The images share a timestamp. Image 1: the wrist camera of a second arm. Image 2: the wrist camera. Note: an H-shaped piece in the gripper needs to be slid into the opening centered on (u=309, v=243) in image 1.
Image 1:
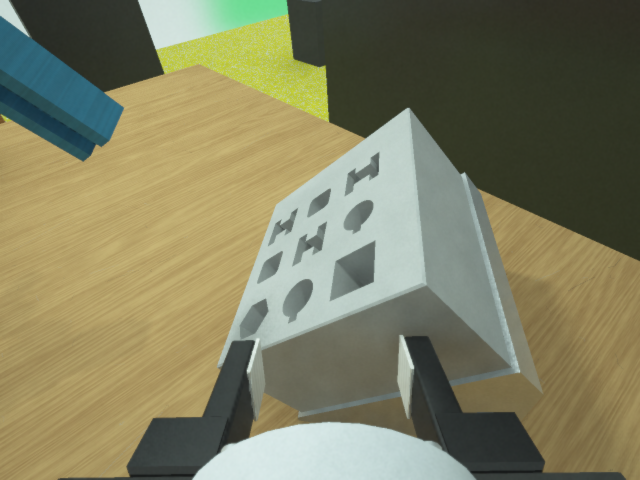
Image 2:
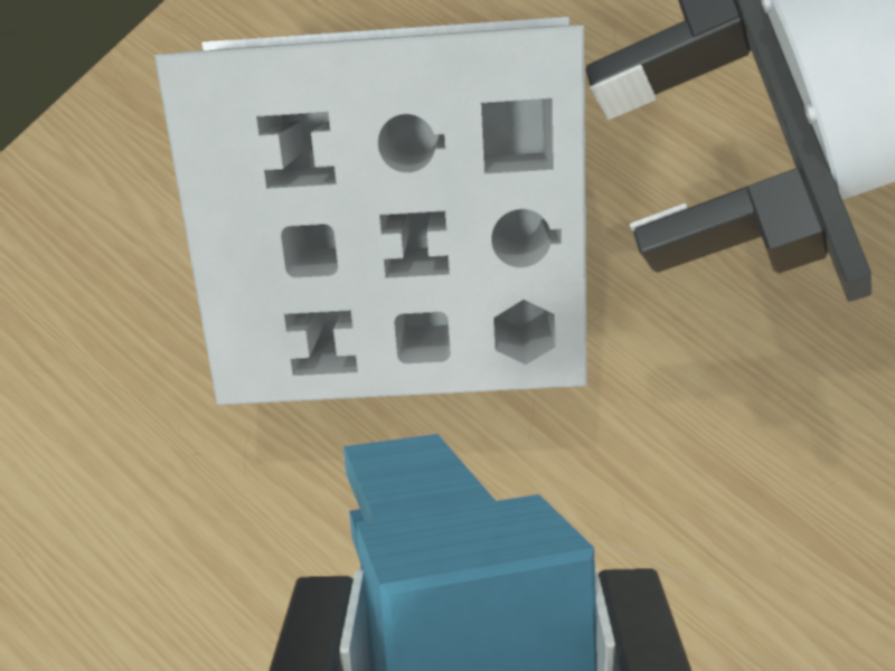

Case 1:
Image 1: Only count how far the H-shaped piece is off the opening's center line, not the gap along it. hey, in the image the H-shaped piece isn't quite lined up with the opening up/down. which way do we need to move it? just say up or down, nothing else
up
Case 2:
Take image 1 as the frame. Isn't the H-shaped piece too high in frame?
No
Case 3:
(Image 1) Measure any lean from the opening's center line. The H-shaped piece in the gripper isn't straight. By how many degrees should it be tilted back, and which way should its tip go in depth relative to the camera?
19°, tip toward the camera
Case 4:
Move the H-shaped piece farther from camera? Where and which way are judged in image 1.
No
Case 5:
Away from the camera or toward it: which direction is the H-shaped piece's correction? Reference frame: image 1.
Toward the camera.
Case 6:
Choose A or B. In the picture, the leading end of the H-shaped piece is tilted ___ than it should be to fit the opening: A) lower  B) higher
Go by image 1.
B
